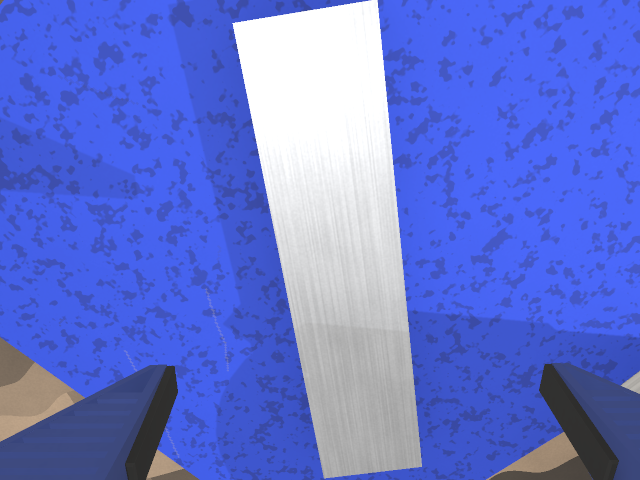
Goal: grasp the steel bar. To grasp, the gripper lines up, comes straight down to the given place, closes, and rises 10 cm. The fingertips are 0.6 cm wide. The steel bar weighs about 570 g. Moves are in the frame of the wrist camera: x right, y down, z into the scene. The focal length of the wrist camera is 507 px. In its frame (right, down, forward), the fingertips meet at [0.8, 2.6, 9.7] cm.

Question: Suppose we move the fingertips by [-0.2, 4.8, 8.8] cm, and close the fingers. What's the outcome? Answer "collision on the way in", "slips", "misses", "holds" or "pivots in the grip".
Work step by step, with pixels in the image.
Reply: Open fingertips: [240, 443] and [431, 442]
Their height above the table: 0.8 cm
Way in: clear.
The fingers overlap it by 0.5 cm from their tips.
Width at the pads: 3.6 cm
Once gripped, the pads press on it head-on.
Weight: about 570 g
Center of mass: [344, 277], 6.8 cm horizontally from the middle of where it's gripped
That's more twist than the pads can resist.
Answer: pivots in the grip

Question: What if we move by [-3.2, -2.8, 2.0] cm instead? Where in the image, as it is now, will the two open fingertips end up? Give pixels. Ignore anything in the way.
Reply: [64, 232] and [366, 232]

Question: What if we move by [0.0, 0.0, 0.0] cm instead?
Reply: [176, 379] and [540, 377]
